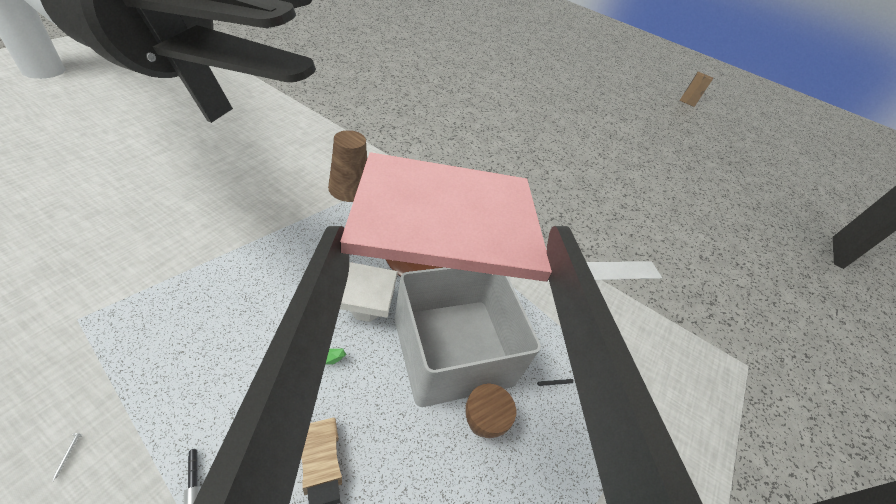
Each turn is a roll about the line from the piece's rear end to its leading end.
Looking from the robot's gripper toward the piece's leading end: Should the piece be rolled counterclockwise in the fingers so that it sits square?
Yes

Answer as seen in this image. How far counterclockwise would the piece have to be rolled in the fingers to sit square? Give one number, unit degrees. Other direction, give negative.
10

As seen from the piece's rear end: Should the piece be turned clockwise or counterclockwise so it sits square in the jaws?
Counterclockwise

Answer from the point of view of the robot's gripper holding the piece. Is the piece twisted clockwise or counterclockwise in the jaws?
Clockwise
